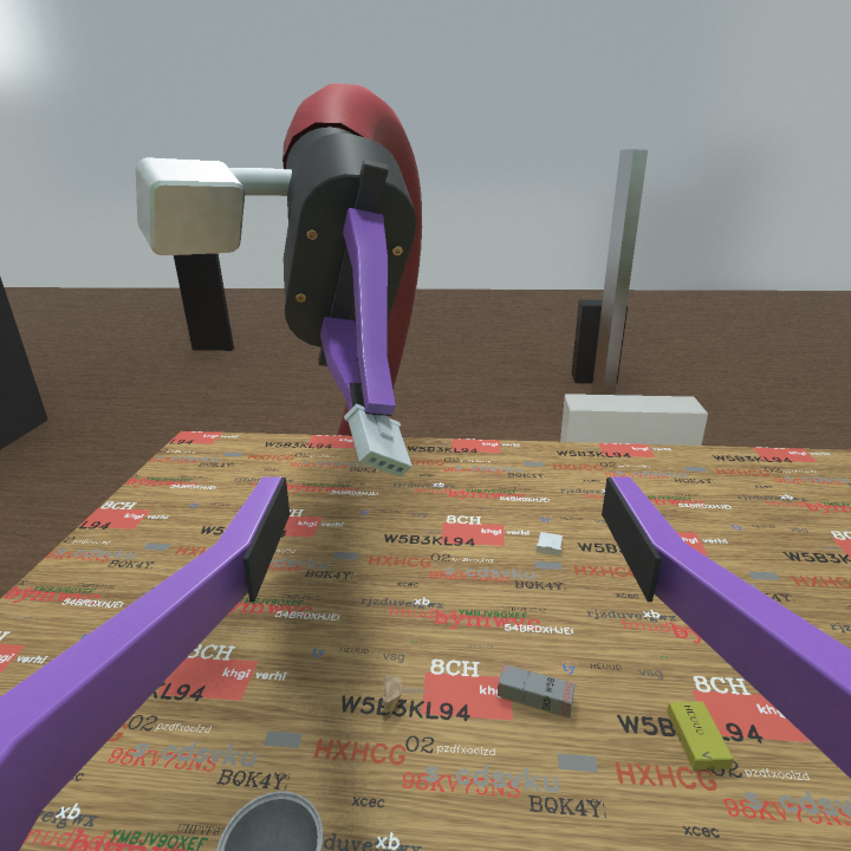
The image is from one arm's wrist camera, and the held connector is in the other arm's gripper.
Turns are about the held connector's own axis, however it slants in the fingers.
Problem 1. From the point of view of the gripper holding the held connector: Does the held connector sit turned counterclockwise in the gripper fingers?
Yes

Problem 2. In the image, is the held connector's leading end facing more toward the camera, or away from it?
Toward

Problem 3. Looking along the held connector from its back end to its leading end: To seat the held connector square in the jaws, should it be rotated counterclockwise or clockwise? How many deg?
Clockwise, 26.4°
